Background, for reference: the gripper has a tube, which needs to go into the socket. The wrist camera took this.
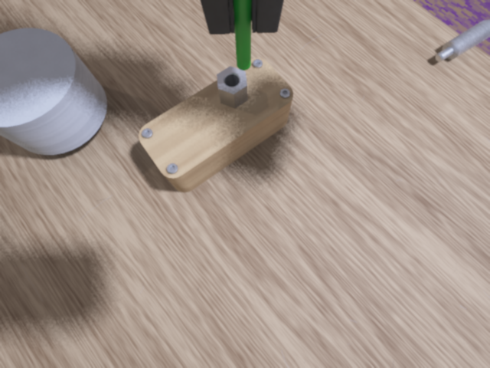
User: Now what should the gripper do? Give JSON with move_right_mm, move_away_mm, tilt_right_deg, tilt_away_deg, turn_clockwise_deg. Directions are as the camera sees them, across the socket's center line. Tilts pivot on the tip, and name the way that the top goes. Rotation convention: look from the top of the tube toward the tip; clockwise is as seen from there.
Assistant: {"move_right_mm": -6.2, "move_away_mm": 0.2, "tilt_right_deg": -1, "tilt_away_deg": 0, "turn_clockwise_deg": 0}

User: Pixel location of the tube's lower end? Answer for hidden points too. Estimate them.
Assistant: (243, 64)

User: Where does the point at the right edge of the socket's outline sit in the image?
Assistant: (239, 79)

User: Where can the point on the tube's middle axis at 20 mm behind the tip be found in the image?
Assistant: (243, 30)

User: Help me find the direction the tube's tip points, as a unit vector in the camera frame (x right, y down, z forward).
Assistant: [-0.01, 0.30, 0.95]

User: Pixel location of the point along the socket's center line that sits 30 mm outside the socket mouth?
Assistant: (227, 32)

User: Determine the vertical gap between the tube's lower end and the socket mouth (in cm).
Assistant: 1.1

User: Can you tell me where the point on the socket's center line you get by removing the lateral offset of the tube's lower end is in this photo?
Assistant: (230, 64)

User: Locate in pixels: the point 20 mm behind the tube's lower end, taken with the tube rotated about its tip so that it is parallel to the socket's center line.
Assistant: (242, 30)

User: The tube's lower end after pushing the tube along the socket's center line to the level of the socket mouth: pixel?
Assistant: (244, 79)
